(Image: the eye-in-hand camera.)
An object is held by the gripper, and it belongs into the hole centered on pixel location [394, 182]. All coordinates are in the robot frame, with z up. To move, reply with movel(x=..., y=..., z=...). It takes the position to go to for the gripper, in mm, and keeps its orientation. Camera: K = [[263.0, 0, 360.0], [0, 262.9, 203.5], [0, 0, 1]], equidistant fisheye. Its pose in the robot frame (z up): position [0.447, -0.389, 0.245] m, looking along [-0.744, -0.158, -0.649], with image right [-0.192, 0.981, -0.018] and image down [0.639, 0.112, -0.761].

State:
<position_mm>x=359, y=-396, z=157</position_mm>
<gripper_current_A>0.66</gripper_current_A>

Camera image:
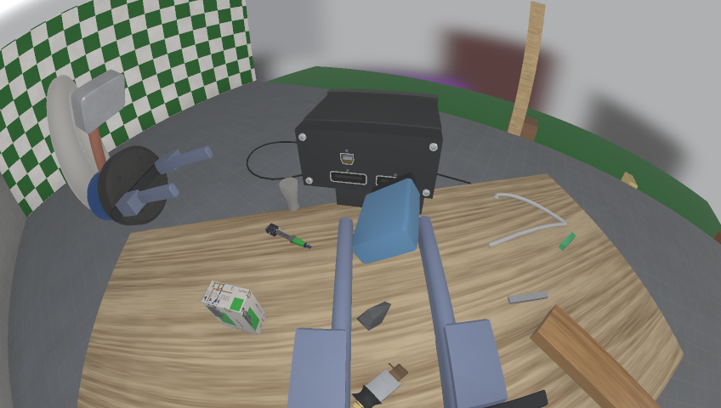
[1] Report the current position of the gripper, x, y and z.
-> x=359, y=-396, z=157

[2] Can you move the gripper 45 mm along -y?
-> movel(x=359, y=-441, z=157)

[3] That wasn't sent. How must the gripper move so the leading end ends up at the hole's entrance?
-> movel(x=329, y=-397, z=137)
